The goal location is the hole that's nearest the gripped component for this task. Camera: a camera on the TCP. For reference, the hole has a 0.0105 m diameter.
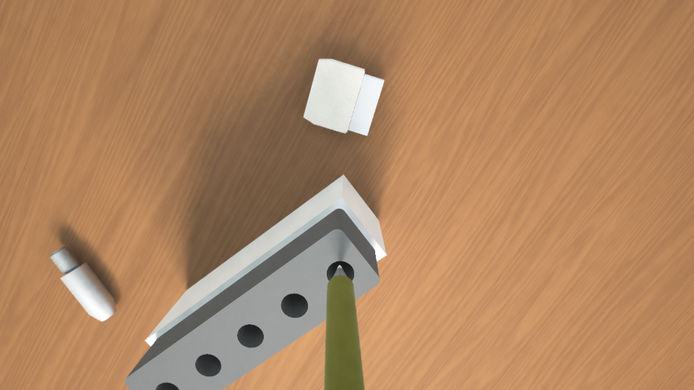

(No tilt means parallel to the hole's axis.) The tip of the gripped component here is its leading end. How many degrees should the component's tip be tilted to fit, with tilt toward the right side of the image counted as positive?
2°
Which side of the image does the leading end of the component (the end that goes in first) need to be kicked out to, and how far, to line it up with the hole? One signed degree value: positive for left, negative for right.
-2°
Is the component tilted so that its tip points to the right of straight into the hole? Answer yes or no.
no
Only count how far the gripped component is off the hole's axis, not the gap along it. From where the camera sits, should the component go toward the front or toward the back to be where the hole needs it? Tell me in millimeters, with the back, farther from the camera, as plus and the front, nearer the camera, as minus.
+3 mm
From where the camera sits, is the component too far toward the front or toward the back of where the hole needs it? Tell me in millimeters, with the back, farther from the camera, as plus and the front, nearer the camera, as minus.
-3 mm
